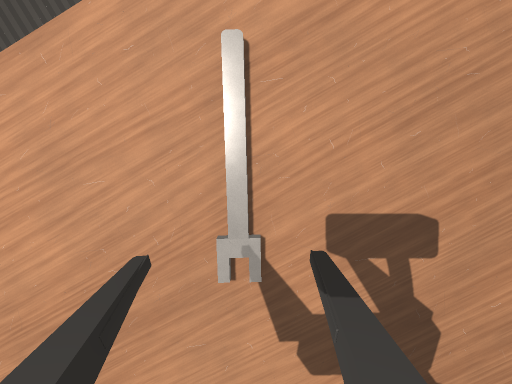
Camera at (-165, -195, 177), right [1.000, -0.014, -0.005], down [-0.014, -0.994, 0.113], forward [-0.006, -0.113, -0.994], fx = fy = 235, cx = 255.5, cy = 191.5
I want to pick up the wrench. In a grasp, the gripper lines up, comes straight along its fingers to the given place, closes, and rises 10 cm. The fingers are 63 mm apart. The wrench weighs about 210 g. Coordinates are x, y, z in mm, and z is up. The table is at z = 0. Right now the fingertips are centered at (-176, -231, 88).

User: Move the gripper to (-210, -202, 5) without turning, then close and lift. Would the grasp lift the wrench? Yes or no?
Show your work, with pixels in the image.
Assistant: Open fingertips: (153, 177) and (239, 174)
Their height above the table: 5 mm
Way in: a finger hits the wrench at (239, 180).
Answer: No
